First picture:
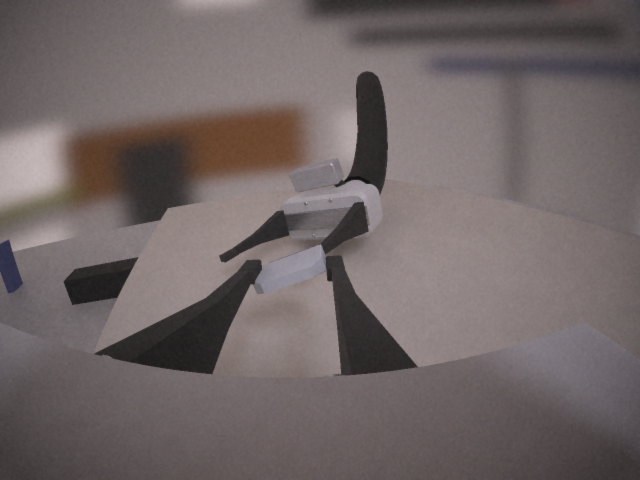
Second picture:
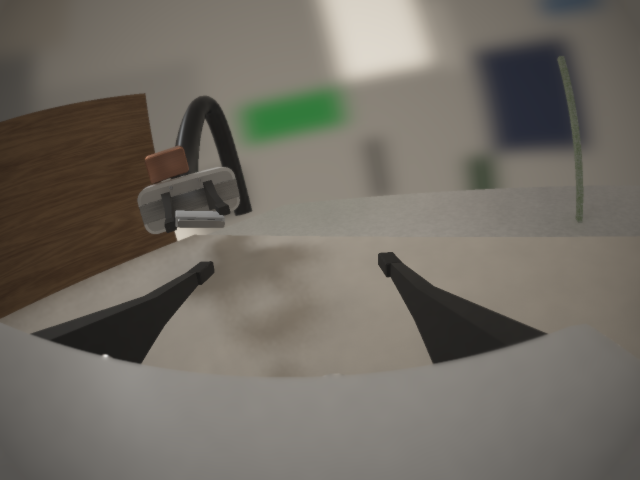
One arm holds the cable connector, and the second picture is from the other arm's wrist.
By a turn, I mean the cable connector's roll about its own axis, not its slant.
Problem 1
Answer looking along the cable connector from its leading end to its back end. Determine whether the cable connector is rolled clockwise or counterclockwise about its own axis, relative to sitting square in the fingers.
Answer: clockwise
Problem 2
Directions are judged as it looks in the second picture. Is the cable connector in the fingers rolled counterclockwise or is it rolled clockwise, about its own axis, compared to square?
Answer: clockwise
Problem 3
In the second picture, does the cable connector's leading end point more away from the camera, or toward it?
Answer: toward
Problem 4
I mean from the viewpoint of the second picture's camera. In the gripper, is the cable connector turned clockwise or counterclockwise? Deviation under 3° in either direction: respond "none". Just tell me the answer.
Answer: clockwise
